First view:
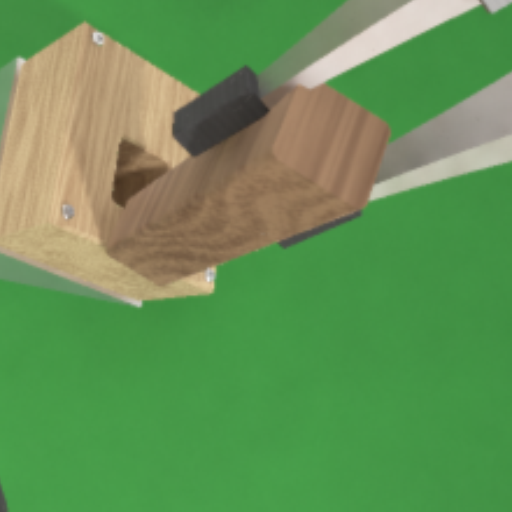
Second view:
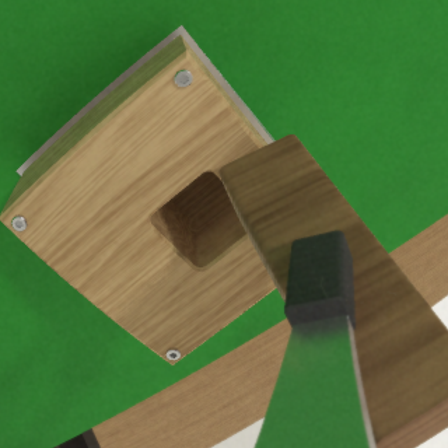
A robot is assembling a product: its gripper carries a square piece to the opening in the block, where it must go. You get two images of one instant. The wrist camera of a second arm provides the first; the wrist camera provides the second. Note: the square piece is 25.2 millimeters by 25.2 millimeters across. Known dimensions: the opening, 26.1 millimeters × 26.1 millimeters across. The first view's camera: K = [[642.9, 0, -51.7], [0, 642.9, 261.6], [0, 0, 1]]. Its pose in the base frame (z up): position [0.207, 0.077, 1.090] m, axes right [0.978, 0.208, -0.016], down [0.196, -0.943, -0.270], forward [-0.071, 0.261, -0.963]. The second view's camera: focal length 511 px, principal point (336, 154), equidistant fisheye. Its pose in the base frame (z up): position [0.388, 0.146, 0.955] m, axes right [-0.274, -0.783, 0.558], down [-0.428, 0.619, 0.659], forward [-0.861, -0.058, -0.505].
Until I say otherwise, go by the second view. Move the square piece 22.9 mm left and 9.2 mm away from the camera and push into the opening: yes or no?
No. Tilt the square piece's rear end 5 degrees left and 18 degrees toward the camera, pivoting on its leading end. Twist it 17 degrees counterclockwise, as seen from its rear end. Then make that move, and guide it straight in.
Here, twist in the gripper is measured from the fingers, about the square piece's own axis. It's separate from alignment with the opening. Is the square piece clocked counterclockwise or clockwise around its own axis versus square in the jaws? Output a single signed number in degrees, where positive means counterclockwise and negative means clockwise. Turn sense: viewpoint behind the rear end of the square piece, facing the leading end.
1
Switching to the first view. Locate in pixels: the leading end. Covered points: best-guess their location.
(147, 241)
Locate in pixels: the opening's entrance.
(143, 181)
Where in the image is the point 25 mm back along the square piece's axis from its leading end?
(185, 220)
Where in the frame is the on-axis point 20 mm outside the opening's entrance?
(187, 167)
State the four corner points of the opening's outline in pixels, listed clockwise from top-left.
(122, 136), (171, 162), (163, 225), (112, 201)
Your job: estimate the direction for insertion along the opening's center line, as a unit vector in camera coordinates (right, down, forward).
[-0.50, 0.13, 0.86]
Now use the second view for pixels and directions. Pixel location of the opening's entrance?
(204, 223)
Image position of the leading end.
(267, 179)
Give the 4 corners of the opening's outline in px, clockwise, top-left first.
(146, 220), (209, 168), (260, 224), (200, 272)
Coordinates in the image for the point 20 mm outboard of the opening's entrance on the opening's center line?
(212, 255)
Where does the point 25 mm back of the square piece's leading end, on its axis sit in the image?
(302, 235)
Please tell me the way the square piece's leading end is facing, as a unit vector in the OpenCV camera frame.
[-0.47, -0.56, 0.68]
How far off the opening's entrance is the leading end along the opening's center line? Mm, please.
5.3 mm
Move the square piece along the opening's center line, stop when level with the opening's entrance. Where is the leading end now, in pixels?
(263, 173)
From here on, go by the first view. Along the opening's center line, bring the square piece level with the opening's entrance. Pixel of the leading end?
(135, 243)
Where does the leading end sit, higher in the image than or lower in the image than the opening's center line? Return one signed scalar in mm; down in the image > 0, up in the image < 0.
21.6
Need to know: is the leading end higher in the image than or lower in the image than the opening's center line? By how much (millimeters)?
21.6 mm lower
